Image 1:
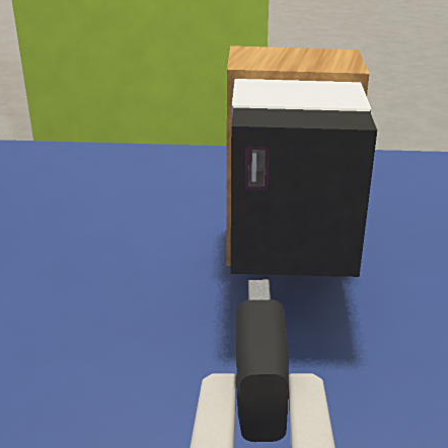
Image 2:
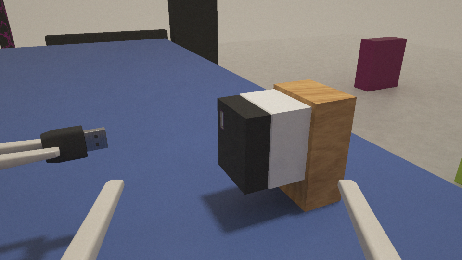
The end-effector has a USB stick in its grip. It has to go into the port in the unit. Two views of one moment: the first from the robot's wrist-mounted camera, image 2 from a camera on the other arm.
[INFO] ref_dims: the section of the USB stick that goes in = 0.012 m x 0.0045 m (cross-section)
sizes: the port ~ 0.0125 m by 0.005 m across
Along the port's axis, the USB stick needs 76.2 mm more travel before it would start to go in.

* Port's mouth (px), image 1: [257, 168]
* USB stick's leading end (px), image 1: [258, 302]
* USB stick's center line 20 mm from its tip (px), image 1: [261, 360]
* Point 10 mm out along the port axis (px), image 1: [256, 181]
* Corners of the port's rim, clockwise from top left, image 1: [249, 149], [265, 150], [264, 186], [248, 186]
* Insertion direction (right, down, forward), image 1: [0.00, -0.53, 0.85]
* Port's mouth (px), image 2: [221, 119]
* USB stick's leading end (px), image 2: [106, 137]
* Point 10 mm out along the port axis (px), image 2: [208, 122]
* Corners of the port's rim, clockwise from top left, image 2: [220, 110], [223, 112], [223, 129], [220, 126]
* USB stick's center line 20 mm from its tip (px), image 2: [69, 143]
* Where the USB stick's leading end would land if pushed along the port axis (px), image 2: [222, 117]
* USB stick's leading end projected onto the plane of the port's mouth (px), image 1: [259, 163]
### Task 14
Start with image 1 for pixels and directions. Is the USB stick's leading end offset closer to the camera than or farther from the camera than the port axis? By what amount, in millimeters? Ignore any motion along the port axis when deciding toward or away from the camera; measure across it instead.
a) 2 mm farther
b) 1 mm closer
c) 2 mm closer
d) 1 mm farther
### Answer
c
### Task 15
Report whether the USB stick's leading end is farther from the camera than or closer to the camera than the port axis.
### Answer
Closer
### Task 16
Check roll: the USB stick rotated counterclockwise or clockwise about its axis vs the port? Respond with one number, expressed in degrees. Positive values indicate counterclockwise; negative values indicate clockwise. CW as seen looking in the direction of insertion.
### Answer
2
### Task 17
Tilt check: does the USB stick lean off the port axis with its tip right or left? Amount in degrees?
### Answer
2° left
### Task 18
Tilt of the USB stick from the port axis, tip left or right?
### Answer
Left
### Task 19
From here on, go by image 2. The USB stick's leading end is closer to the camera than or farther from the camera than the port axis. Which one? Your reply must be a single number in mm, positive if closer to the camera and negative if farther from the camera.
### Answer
1
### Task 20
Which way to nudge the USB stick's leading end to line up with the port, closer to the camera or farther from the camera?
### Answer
Farther
